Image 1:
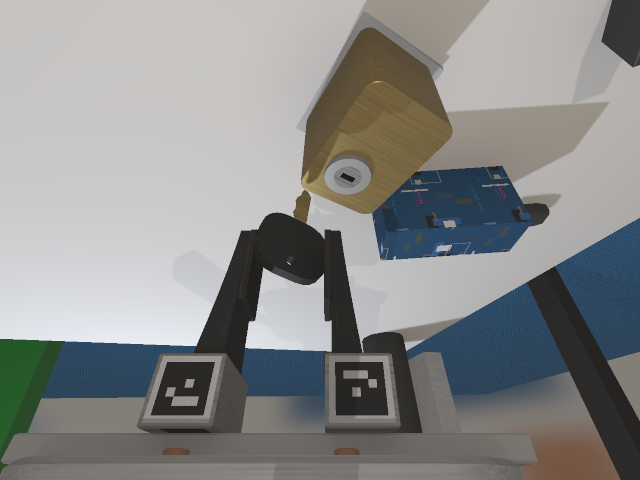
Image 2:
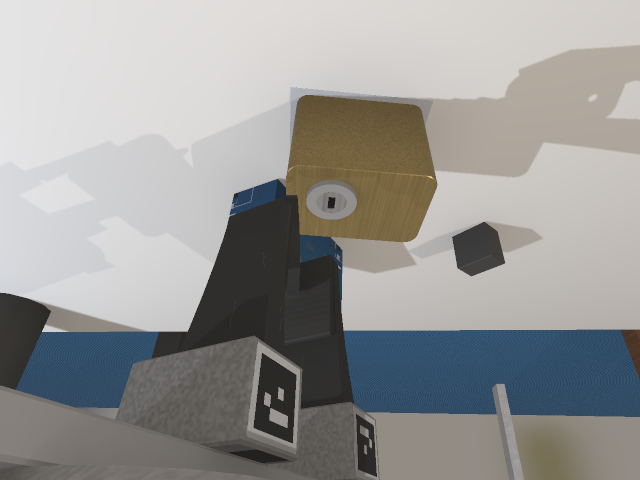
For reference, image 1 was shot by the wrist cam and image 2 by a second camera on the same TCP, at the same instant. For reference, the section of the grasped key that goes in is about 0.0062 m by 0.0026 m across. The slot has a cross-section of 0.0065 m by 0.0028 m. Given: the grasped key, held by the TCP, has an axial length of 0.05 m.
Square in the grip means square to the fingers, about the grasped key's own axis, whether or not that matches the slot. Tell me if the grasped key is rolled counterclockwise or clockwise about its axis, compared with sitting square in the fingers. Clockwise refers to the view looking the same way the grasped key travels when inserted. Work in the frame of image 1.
clockwise
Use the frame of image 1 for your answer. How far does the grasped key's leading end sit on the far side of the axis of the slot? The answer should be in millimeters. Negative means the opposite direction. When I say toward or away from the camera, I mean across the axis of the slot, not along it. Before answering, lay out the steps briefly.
Image 1: tip at (304, 192), slot at (347, 177)
Image 2: tip at (289, 178), slot at (331, 202)
Let g be the gap along the axis, d the offset away from image 1's camera, and s the offset to the right in image 1
s ≈ -19.1 mm
In image 1 it looks 5.7 mm out along the axis: 0.66 g + 0.75 d + 0.08 s = 5.7
In image 2 it looks -16.1 mm across the axis (right is positive): -0.9 d + 0.43 s = -16.1
Solving: g = 1.0 mm, d = 8.8 mm
So: 8.8
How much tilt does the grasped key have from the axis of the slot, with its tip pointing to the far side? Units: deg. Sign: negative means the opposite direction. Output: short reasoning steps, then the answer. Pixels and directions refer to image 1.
If it were straight, the grasped key would be seen about 44° from end-on
It's seen about 35° from end-on
Its tail end leans 44 - 35 = 9° to the near side, so its tip points to the far side
So: 9
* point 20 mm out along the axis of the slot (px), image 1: (349, 211)
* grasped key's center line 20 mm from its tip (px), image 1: (298, 220)
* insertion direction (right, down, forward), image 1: [0.01, -0.79, 0.61]
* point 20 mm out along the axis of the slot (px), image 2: (330, 241)
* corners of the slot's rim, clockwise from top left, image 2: (328, 196), (335, 197), (334, 208), (327, 208)
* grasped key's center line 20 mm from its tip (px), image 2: (290, 212)
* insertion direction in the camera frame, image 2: [0.03, -0.77, 0.63]
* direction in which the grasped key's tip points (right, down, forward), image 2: [-0.10, -0.68, 0.72]
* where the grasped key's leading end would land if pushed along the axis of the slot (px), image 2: (289, 176)
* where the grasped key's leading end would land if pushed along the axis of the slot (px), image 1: (304, 191)
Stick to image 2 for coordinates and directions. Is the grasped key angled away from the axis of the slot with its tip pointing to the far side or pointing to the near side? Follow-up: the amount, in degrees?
8 deg to the far side
